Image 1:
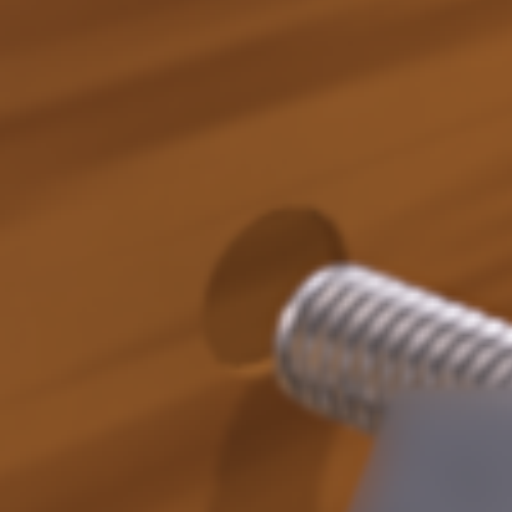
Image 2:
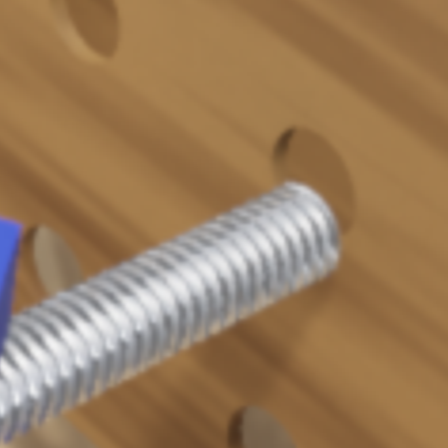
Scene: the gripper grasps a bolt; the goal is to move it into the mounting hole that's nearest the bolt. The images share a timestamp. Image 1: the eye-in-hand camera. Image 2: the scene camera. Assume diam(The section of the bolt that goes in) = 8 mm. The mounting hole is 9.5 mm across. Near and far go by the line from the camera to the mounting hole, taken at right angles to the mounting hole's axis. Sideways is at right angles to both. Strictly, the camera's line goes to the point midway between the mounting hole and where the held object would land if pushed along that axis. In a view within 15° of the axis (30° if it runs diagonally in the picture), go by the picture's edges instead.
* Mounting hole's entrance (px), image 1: (277, 291)
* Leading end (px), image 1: (326, 333)
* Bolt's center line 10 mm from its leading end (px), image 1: (452, 386)
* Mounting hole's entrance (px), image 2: (313, 184)
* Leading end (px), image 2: (307, 228)
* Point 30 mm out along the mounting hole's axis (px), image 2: (16, 318)
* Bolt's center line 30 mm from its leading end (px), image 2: (20, 373)
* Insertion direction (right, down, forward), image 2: [0.76, -0.24, 0.61]
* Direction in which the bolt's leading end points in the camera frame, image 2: [0.73, -0.25, 0.64]
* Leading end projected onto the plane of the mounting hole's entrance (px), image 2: (323, 221)
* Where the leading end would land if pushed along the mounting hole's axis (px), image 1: (305, 322)
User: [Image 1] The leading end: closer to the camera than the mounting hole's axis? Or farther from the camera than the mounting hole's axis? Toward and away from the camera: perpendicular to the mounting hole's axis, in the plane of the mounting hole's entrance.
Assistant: Farther
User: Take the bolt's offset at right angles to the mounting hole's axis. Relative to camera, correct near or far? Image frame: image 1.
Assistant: Near
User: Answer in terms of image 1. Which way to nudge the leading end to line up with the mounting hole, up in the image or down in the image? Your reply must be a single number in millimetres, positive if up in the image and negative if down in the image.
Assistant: 1
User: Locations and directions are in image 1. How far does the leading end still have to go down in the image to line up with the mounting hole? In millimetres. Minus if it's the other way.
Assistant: -1
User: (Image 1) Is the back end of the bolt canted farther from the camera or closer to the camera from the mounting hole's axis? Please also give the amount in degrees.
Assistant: Farther, 1.4°
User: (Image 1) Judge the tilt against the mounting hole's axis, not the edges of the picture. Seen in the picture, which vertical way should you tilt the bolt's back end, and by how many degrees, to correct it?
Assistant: Down, 2.3°
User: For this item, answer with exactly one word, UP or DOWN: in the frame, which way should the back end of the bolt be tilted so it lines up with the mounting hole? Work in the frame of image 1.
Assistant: DOWN
